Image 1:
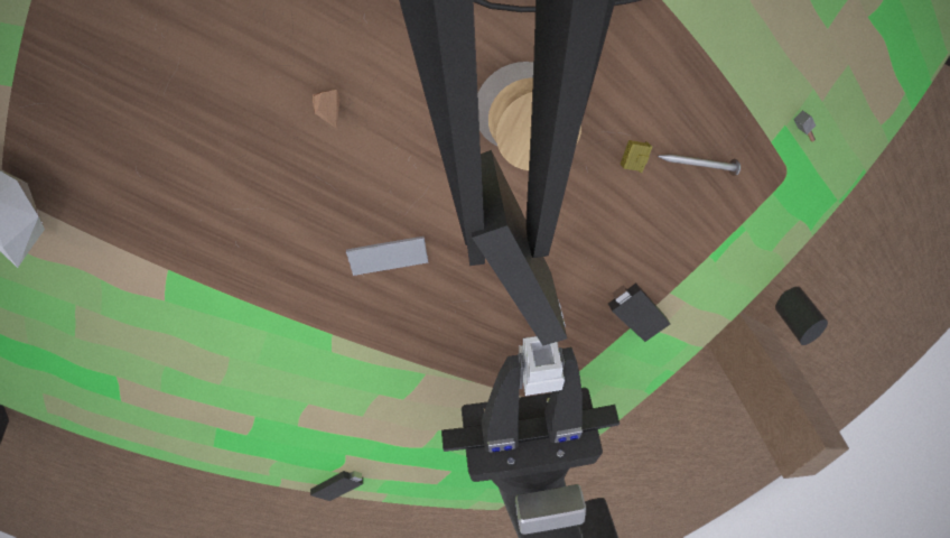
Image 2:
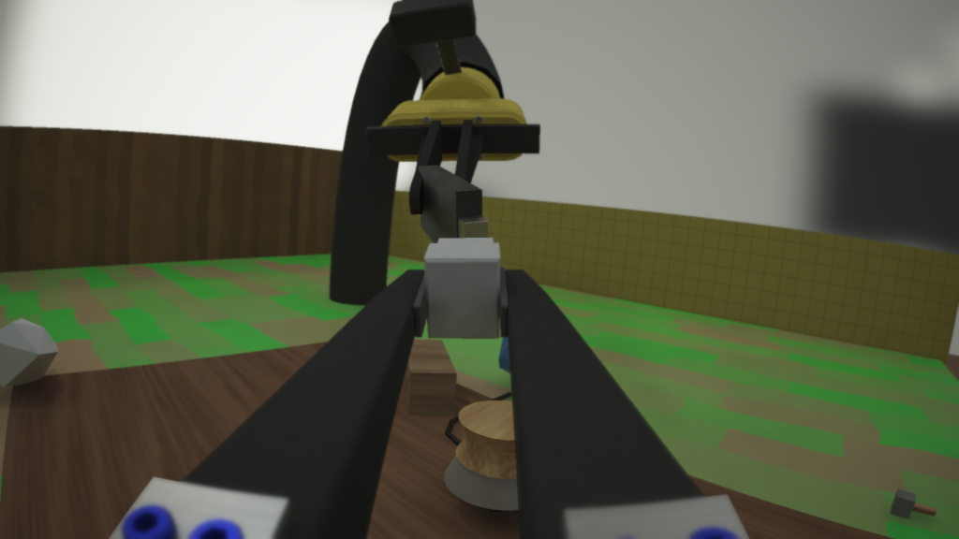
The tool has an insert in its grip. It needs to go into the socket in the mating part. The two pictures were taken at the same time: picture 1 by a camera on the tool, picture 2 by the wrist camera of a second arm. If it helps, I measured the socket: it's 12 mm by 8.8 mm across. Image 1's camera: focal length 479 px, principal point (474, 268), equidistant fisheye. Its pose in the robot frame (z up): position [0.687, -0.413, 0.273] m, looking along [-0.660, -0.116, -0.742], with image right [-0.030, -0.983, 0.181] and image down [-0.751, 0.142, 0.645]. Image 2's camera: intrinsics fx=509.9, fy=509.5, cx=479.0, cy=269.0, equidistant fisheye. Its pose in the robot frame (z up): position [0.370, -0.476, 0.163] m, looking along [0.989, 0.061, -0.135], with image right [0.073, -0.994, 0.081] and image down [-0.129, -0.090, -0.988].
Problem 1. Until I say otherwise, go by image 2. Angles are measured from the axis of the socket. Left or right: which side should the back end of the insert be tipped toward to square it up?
Right
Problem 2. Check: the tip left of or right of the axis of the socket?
right
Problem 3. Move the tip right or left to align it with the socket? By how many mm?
left, 2.2 mm
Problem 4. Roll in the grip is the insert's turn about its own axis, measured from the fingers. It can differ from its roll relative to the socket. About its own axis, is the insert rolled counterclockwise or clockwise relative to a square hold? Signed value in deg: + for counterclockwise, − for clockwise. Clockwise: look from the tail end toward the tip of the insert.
0
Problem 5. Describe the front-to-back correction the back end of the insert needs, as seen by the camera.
Leaning toward the camera
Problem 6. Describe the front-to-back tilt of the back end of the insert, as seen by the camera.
Leaning away from the camera
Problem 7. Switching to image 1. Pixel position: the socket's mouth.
(542, 352)
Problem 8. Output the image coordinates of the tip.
(552, 318)
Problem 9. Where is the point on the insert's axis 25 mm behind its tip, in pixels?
(536, 287)
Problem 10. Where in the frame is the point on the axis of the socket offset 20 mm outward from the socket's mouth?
(545, 332)
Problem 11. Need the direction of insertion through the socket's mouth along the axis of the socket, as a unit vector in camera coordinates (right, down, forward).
[0.06, 0.59, 0.80]
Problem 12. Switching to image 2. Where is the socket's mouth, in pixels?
(466, 268)
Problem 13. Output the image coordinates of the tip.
(476, 238)
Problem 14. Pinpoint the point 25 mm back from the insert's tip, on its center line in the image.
(457, 221)
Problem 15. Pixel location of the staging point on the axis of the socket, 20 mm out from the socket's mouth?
(469, 247)
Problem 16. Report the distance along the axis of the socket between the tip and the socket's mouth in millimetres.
31.1 mm
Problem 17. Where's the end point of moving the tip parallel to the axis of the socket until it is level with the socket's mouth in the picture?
(474, 267)
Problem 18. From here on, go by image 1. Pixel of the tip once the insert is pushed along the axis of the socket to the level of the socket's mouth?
(547, 352)
